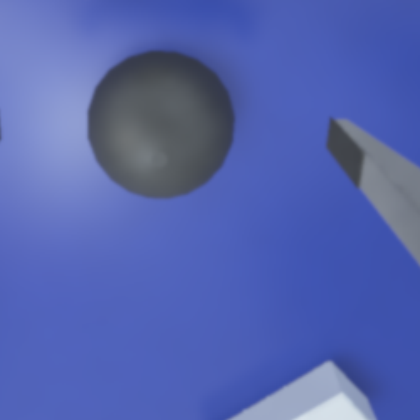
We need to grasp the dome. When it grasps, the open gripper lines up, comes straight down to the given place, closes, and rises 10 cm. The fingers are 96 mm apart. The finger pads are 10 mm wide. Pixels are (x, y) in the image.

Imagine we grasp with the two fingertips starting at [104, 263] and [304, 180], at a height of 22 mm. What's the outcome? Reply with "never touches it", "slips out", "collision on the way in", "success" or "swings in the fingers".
never touches it
